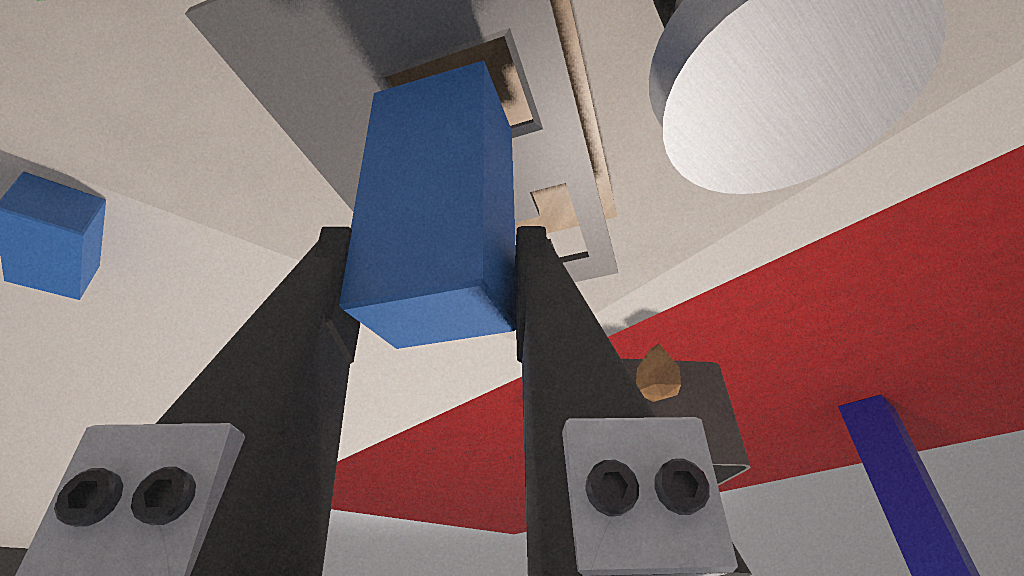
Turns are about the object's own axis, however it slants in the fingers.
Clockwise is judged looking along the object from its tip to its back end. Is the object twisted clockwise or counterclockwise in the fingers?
Clockwise
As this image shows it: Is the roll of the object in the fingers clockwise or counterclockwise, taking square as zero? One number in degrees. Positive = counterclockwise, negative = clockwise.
19
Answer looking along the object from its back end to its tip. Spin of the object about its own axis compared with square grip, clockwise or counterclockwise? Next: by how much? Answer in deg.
Counterclockwise, 19°
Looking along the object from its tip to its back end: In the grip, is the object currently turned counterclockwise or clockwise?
Clockwise
